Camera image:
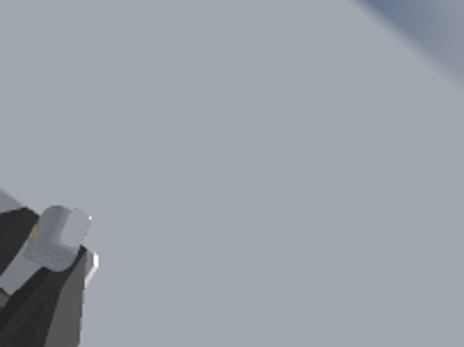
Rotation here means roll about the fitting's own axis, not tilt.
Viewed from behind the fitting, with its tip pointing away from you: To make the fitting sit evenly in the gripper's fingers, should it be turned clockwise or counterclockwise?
counterclockwise
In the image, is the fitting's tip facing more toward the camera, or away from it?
toward
